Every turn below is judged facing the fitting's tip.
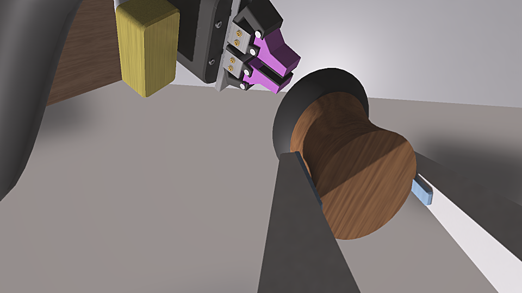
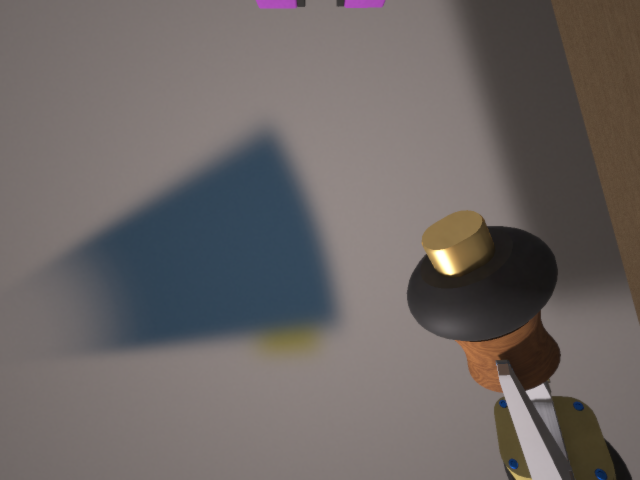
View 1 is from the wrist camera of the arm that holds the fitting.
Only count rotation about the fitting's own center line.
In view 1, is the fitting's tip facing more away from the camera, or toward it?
away

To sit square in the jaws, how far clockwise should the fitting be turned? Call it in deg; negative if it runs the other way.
25

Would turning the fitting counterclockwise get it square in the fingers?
no
